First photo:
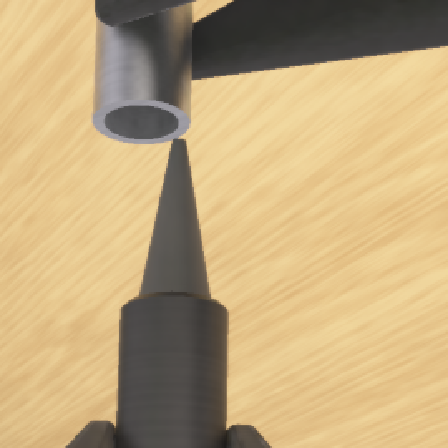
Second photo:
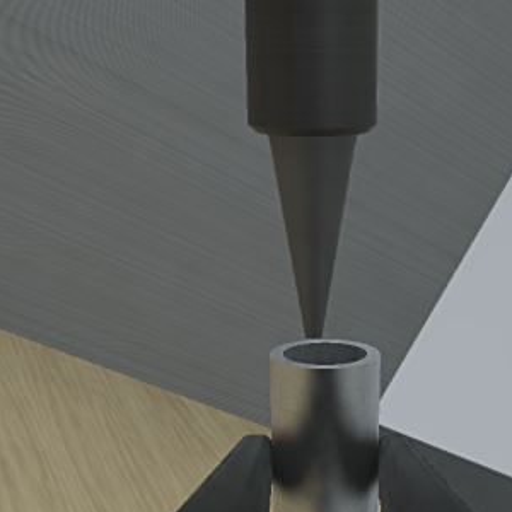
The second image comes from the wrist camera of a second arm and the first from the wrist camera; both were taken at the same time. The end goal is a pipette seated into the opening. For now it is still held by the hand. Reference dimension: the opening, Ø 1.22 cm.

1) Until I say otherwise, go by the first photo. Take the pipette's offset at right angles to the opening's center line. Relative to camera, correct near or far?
Far
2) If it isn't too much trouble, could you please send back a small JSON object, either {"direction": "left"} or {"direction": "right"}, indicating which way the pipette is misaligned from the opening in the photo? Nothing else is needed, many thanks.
{"direction": "right"}
